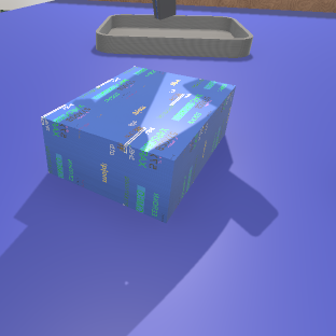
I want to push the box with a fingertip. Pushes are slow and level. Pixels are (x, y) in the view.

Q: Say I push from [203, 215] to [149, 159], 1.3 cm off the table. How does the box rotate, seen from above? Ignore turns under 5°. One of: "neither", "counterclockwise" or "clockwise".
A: clockwise
